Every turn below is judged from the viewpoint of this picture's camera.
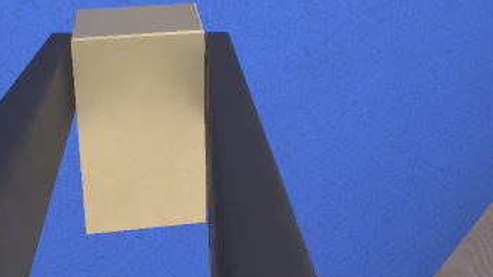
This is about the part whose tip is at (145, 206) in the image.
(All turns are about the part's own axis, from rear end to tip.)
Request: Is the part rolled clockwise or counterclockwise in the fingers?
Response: counterclockwise
